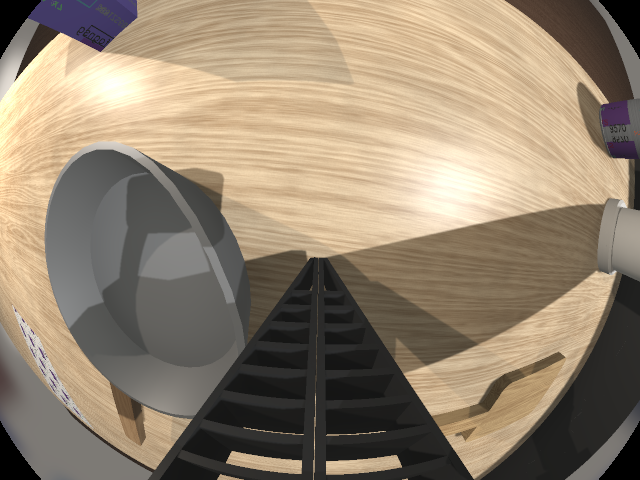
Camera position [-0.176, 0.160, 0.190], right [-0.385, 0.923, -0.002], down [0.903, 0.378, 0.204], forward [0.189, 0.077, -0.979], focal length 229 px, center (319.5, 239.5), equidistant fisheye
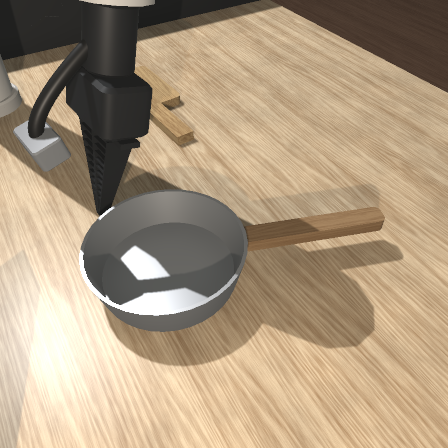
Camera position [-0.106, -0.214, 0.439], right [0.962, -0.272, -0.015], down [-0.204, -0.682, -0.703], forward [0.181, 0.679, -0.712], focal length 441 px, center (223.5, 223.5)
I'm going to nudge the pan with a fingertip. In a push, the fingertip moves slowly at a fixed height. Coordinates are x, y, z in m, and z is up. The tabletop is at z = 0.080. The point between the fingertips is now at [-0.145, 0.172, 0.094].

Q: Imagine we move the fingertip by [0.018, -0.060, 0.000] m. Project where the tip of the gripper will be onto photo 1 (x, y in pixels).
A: [191, 254]

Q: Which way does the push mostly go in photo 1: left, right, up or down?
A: left

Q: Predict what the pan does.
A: It slides, and turns counterclockwise by about 10° (seen from above).

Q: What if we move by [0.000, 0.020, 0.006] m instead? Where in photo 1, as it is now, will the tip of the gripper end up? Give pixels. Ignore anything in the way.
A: [361, 290]
